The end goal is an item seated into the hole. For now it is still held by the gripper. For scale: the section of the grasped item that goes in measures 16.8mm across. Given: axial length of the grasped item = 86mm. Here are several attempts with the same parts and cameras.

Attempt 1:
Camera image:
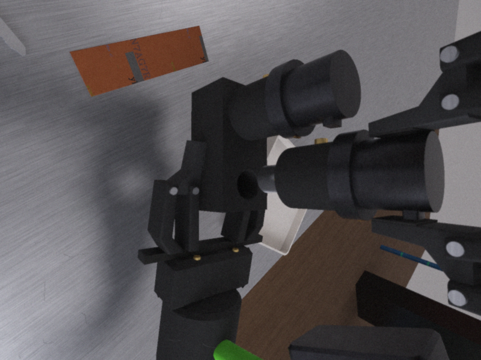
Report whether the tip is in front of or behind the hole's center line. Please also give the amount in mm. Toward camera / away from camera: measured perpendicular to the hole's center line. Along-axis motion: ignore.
4.9 mm behind
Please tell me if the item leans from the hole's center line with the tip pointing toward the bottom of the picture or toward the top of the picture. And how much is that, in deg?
0.0°

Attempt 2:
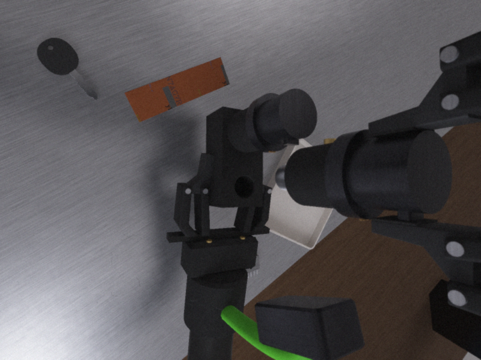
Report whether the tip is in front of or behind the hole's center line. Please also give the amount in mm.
0.1 mm in front
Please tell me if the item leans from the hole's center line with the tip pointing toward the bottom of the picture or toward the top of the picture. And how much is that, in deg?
0.1° up
